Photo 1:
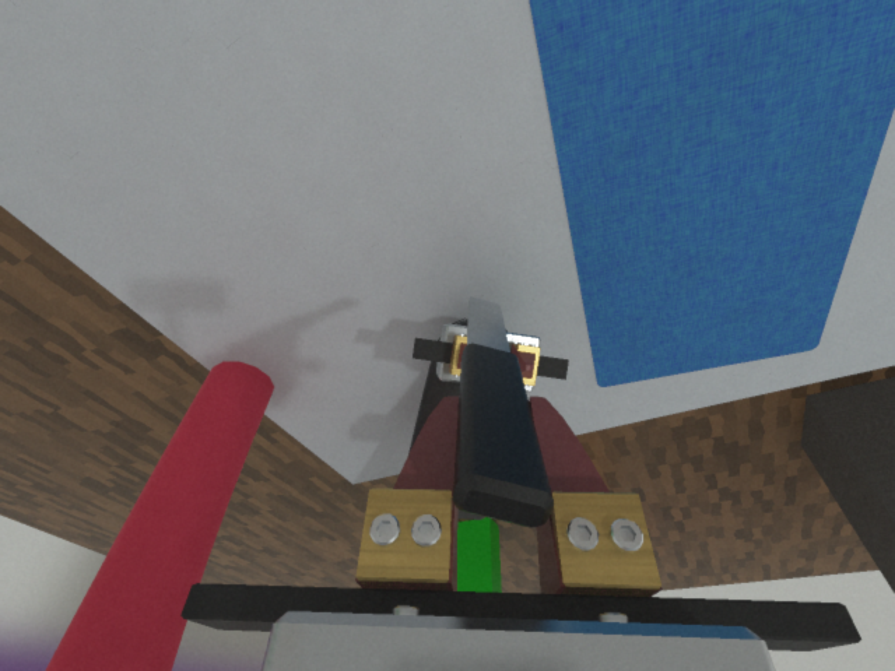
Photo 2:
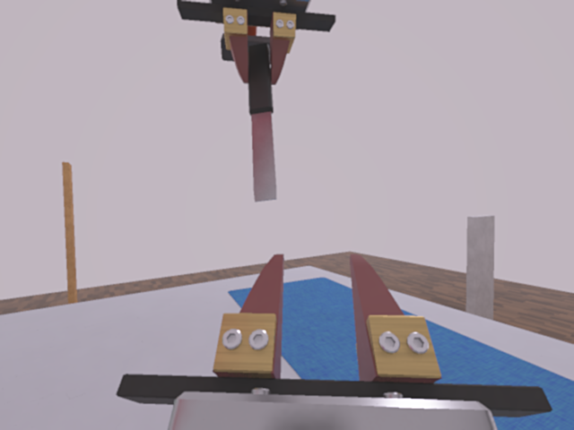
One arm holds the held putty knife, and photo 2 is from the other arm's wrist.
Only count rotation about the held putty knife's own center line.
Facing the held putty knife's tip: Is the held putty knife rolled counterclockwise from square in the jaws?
yes
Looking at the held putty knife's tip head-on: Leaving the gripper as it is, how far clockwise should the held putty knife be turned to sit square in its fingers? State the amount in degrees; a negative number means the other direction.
+16
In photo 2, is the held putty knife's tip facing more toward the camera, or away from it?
toward
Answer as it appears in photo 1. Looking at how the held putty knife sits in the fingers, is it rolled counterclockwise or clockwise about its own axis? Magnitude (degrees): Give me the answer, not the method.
16 degrees clockwise
